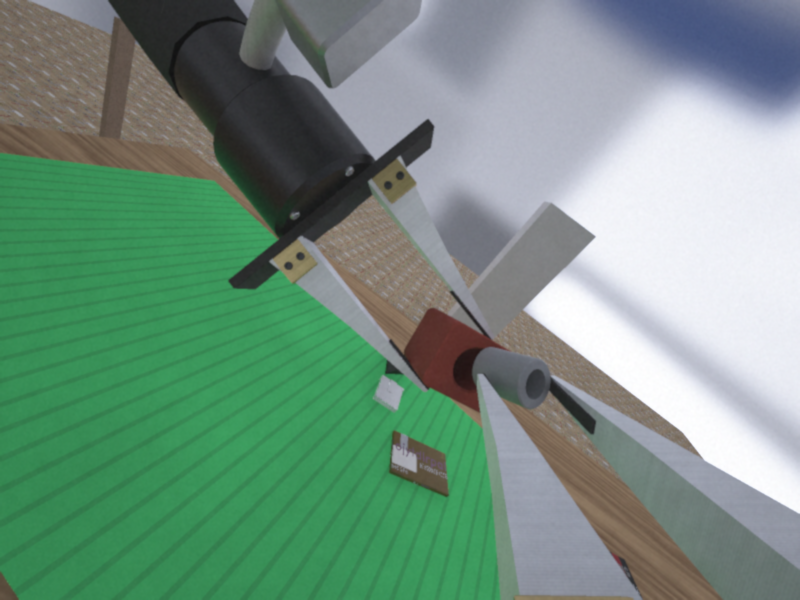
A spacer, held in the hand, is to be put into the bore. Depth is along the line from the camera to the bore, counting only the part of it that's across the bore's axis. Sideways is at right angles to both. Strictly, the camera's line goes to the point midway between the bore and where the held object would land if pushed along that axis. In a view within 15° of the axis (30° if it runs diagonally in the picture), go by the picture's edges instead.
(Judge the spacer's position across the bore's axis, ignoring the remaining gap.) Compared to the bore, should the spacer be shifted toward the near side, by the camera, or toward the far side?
Toward the near side, 3.5 mm.
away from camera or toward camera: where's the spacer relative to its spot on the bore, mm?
away from camera, 3.5 mm
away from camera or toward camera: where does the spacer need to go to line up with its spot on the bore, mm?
toward camera, 3.5 mm
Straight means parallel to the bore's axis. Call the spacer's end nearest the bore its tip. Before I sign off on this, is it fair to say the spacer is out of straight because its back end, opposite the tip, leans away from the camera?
Yes
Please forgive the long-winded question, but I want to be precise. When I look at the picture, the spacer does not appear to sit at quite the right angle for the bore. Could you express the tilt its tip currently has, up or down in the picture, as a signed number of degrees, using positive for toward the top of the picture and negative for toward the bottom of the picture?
-14.6°
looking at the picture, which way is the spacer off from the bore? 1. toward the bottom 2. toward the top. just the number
2
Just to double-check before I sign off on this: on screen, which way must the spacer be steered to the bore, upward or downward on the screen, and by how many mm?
Downward, 5.0 mm
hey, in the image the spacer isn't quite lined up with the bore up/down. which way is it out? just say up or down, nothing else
up
